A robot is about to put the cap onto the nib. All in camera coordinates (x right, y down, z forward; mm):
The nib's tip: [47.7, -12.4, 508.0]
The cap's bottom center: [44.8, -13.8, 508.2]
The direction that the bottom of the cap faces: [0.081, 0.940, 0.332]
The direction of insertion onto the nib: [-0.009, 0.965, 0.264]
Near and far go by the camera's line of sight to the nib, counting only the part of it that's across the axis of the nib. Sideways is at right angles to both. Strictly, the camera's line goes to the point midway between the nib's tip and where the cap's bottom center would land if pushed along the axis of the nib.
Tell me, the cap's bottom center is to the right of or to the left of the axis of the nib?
left

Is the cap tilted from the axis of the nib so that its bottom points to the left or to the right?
right

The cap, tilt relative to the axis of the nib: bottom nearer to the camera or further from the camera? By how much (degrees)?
5° further
